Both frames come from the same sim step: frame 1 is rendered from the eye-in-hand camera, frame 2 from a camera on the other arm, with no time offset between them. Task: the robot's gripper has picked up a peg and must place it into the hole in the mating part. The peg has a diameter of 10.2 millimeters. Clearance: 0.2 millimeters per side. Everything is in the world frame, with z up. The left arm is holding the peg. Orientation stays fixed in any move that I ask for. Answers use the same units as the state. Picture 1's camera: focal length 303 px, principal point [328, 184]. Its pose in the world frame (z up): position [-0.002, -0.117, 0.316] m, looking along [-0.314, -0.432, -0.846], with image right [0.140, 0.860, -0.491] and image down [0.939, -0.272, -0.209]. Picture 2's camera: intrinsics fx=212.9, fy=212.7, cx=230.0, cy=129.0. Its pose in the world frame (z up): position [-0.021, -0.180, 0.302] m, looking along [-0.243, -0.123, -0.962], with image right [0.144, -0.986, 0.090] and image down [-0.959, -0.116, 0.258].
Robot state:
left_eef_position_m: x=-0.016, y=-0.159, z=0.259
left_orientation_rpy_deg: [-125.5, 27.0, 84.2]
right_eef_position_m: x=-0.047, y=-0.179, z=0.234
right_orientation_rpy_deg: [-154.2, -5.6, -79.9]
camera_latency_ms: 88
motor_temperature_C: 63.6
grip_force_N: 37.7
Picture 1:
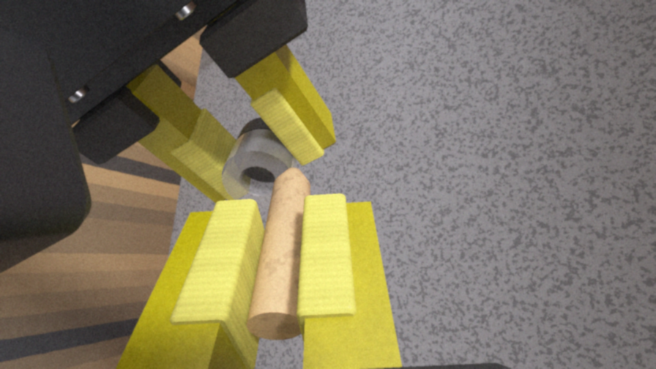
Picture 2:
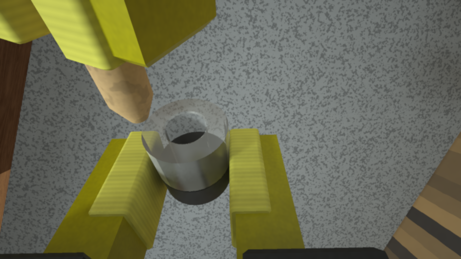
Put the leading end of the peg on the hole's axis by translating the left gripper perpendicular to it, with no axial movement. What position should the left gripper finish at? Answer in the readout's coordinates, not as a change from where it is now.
x=-0.015, y=-0.171, z=0.262

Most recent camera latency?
88 ms
